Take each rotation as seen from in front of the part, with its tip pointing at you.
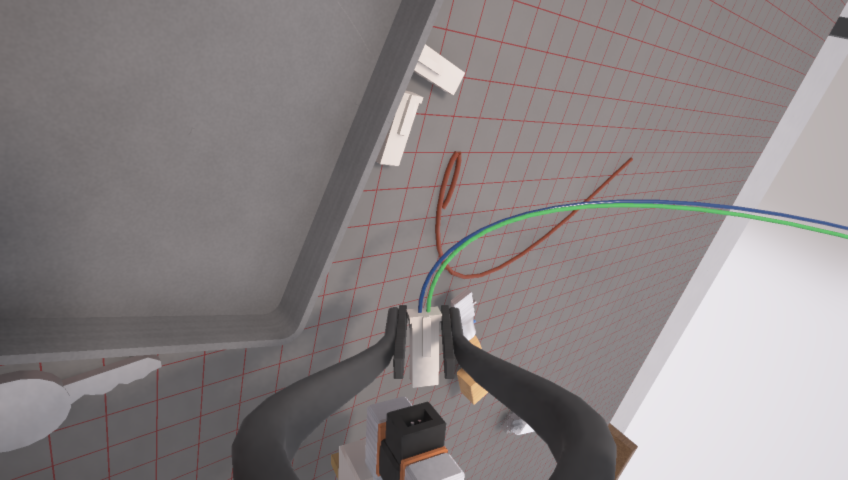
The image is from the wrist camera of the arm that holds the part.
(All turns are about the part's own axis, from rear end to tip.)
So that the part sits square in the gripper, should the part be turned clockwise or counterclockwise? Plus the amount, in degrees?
Counterclockwise, 12°
